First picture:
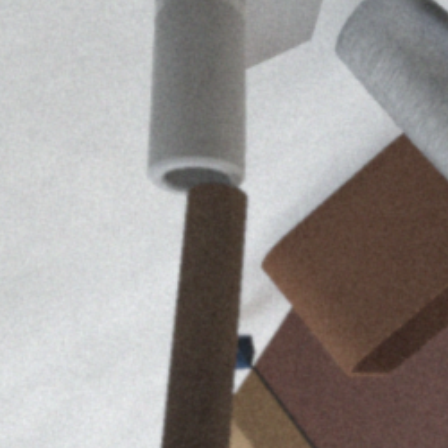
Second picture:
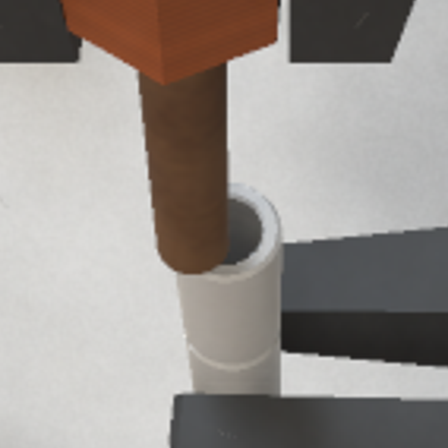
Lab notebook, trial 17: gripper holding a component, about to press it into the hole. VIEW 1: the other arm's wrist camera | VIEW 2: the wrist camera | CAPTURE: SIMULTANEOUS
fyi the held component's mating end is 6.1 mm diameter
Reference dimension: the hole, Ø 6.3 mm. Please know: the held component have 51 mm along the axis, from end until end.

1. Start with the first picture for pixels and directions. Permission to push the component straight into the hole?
Not yet. Tilt the component's tail end 4° to the right, pivoting on its leading end. Shift the component 2.2 mm to the left and 2.4 mm nearer to the camera. Then guide it straight in.
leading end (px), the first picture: (218, 193)
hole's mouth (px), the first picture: (196, 180)
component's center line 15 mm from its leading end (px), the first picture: (204, 342)
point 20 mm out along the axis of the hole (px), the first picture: (190, 391)
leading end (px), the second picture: (193, 245)
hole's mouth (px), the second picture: (225, 229)
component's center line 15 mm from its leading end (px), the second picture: (186, 134)
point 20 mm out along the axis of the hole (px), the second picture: (215, 87)
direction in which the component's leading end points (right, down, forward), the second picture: [-0.02, 0.38, 0.92]
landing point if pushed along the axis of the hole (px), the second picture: (193, 247)
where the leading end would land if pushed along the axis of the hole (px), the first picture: (218, 189)
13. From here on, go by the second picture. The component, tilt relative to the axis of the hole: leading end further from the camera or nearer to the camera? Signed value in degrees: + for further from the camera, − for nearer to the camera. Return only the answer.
-4
